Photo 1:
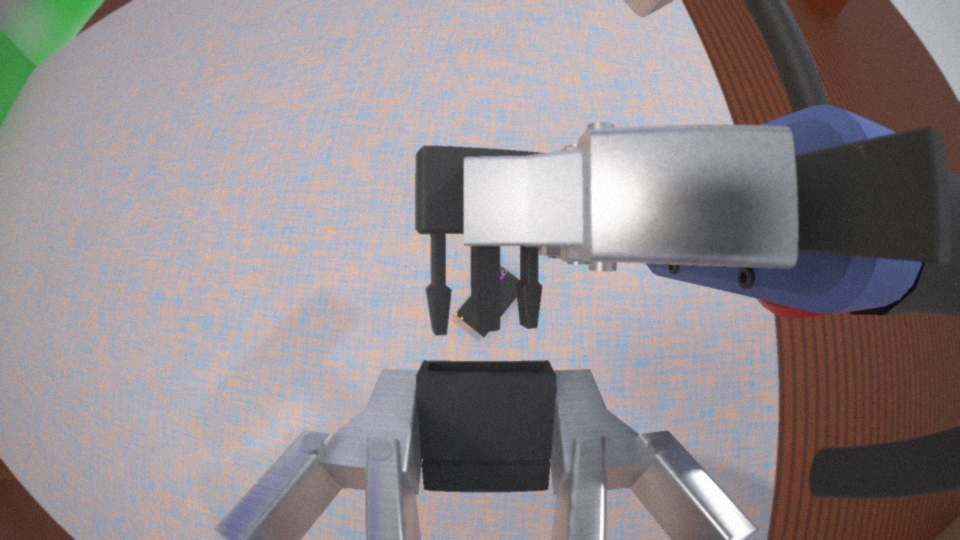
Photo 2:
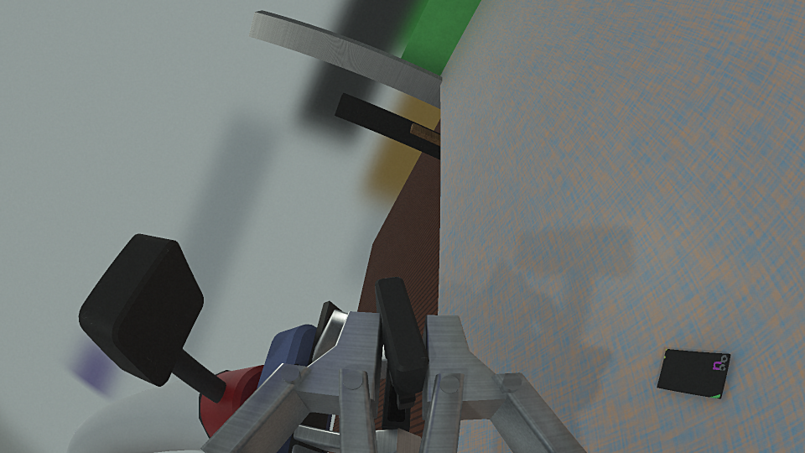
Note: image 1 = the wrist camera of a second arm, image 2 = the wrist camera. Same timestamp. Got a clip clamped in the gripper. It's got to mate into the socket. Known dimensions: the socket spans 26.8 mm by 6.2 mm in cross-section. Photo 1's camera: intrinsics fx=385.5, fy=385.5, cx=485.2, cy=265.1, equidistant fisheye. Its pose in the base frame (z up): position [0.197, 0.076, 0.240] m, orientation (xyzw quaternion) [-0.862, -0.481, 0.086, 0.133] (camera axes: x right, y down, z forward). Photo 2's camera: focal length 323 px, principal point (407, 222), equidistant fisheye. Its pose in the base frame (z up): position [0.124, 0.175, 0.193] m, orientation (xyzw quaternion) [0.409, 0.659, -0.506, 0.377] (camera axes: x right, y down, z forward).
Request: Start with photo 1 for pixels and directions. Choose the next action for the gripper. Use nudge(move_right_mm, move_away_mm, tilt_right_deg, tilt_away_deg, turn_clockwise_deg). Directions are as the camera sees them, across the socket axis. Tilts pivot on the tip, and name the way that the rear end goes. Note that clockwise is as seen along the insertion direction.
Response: nudge(0.2, 0.0, 0, 0, 17)
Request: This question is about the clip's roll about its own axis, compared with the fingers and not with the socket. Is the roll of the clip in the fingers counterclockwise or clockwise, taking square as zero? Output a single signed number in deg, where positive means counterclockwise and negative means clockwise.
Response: 15
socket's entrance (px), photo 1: (486, 367)
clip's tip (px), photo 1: (485, 329)
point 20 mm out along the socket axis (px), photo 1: (486, 279)
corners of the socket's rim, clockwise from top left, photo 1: (429, 362), (542, 362), (546, 371), (425, 371)
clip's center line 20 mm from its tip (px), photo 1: (485, 238)
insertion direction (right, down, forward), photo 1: [0.00, 1.00, 0.07]
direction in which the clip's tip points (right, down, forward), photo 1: [0.00, 1.00, 0.07]
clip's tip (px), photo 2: (398, 379)
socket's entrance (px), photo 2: (398, 388)
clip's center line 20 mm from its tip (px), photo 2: (398, 352)
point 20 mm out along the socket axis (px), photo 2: (398, 366)
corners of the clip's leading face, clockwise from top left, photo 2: (384, 353), (398, 350), (414, 406), (398, 410)
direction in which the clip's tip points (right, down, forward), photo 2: [-0.03, 0.78, 0.62]
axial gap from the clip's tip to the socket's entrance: 8.9 mm
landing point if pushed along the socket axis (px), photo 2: (398, 388)
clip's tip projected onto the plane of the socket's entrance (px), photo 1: (485, 367)
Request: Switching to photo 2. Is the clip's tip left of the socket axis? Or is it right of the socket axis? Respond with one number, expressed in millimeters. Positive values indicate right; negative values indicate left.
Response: 0.0
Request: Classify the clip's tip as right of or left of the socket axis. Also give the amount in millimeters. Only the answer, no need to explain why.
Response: 0.0 mm
